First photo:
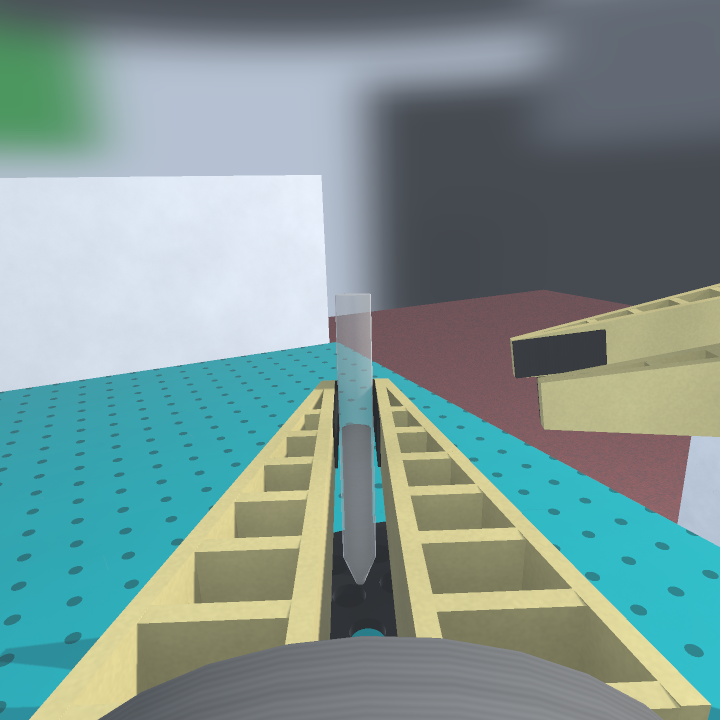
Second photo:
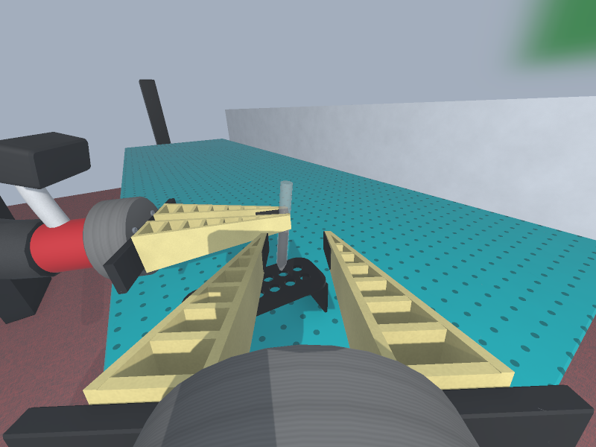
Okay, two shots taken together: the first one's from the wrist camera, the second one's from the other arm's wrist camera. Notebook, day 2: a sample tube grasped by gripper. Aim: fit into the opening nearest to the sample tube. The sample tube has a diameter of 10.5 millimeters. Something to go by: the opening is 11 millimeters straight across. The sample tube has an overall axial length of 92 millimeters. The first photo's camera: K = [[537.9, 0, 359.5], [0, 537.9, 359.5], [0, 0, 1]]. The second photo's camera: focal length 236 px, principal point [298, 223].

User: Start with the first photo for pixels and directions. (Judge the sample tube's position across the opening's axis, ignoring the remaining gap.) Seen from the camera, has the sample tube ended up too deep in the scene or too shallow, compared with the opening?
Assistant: Too shallow

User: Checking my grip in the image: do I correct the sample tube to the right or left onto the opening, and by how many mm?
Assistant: Left, 3.7 mm

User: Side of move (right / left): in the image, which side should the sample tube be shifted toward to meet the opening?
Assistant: Left

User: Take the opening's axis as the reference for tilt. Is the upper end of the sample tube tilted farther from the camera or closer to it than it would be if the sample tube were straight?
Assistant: farther
